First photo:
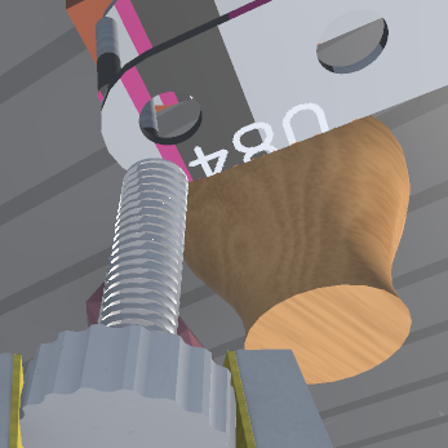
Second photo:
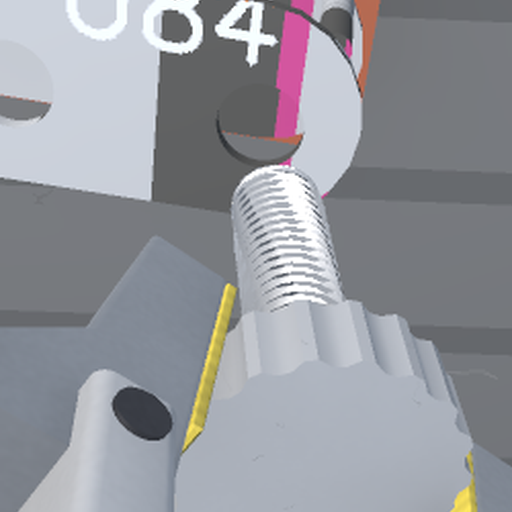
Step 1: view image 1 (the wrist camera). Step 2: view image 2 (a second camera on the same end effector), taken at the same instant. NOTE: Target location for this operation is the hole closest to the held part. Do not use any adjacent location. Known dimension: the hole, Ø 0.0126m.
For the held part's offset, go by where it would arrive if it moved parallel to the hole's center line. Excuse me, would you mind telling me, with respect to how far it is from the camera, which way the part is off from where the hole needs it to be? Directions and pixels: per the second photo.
Too far from the camera
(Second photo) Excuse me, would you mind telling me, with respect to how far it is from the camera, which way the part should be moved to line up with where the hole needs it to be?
Nearer the camera
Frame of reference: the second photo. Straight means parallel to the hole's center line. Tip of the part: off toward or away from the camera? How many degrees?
Toward, 1.8°
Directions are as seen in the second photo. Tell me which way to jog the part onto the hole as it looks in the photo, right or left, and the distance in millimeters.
Left, 4.1 millimeters
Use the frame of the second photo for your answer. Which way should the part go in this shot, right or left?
It should go left.
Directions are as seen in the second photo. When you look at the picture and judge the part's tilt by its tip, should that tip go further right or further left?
The tip should go further right.
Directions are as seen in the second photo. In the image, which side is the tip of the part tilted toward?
Left
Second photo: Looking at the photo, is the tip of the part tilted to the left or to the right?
To the left.
